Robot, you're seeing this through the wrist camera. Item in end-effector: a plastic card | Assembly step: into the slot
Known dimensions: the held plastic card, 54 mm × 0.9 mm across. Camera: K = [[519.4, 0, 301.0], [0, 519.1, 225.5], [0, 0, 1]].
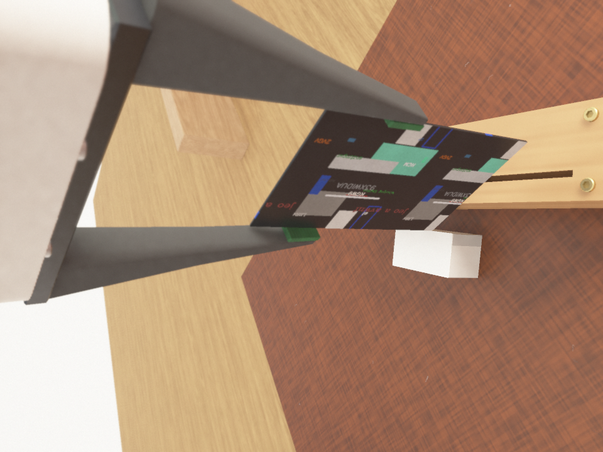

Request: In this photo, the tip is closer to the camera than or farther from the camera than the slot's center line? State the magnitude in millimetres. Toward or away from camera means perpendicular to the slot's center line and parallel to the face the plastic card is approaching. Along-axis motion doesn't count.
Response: Closer, 2.0 mm
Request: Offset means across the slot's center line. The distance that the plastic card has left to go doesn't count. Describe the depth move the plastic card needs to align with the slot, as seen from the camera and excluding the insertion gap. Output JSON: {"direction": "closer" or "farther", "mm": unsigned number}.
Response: {"direction": "farther", "mm": 2.0}
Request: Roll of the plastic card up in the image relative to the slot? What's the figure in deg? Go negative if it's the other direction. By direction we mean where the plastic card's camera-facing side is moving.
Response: 37
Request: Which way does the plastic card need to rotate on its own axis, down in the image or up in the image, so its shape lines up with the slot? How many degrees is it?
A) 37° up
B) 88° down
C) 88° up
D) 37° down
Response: D
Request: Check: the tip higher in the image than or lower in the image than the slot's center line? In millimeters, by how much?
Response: Lower, 6.3 mm
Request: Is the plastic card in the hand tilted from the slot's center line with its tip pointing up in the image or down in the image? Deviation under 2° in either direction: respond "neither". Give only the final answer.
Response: neither
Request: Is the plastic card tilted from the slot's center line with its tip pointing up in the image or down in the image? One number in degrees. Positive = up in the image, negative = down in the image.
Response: 1
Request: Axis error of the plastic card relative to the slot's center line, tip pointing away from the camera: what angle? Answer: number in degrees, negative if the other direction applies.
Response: 1
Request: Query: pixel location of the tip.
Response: [475, 189]
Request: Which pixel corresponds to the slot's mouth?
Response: [506, 177]
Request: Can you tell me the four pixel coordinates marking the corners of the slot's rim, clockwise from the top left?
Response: [454, 178], [572, 169], [572, 176], [454, 184]
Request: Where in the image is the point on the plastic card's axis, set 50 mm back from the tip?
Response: [376, 181]
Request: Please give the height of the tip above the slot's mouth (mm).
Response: 19.6 mm
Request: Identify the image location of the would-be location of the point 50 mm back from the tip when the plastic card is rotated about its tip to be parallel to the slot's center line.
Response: [374, 177]
